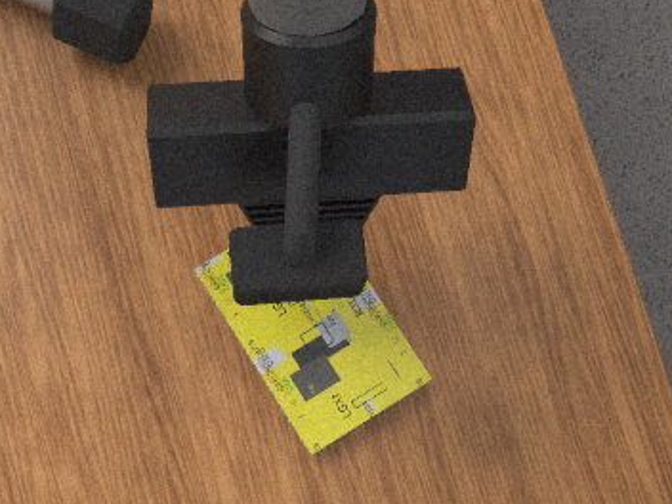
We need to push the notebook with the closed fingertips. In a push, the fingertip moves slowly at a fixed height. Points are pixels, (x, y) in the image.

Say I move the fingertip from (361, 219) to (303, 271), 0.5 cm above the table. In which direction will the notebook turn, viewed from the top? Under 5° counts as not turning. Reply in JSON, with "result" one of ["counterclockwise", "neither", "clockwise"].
{"result": "counterclockwise"}
